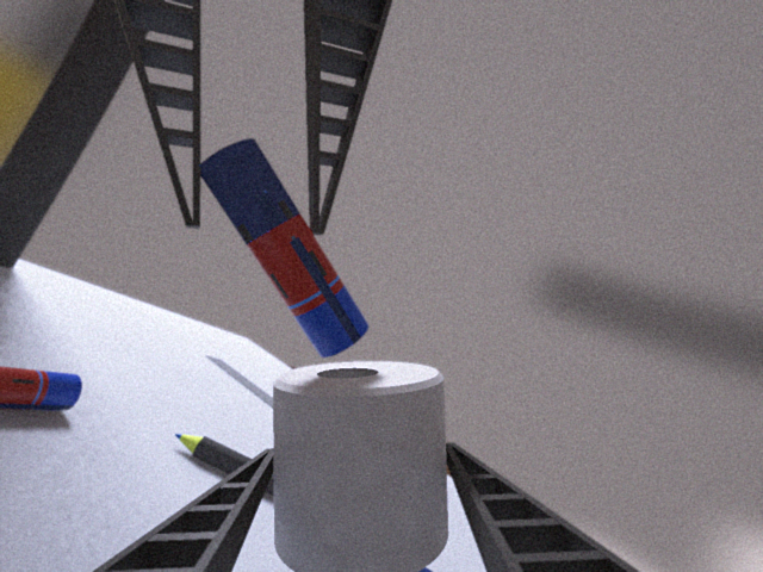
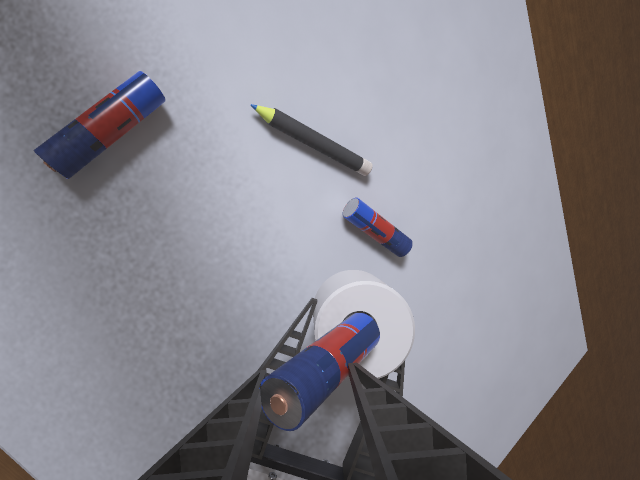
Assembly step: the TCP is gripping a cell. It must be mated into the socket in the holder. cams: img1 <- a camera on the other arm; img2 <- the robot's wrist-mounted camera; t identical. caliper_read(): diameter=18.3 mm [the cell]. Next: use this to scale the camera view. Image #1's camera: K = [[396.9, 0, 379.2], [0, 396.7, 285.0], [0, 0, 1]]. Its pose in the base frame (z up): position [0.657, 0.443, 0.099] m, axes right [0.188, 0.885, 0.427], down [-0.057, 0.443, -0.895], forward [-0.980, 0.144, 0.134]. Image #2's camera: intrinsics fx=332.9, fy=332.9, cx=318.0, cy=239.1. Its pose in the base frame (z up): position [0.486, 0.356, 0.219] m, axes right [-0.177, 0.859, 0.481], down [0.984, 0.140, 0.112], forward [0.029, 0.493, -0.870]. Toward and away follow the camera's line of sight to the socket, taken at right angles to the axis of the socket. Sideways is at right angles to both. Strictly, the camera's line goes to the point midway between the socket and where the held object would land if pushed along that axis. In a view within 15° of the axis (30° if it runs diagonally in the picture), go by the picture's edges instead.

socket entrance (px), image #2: [359, 329]
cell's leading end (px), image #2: [362, 331]
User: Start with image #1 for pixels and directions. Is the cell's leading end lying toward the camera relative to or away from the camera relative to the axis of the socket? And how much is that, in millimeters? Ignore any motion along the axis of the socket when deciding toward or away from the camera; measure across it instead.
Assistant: away, 2.2 mm
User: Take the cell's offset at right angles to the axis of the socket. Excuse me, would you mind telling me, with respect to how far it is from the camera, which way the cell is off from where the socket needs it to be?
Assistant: Too far from the camera
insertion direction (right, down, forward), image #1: [0.02, 1.00, -0.05]
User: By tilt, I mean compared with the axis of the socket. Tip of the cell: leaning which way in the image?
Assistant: Right
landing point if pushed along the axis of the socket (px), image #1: [345, 371]
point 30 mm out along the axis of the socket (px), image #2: [370, 351]
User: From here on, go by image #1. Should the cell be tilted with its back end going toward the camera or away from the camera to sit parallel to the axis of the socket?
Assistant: away
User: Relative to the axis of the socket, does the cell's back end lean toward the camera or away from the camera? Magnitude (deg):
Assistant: toward, 16 degrees
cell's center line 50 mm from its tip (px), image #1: [256, 201]
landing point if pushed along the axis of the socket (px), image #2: [359, 325]
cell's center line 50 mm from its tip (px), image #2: [305, 380]
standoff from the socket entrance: 9.9 mm
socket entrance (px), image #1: [347, 372]
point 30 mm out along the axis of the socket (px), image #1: [346, 277]
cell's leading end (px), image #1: [344, 340]
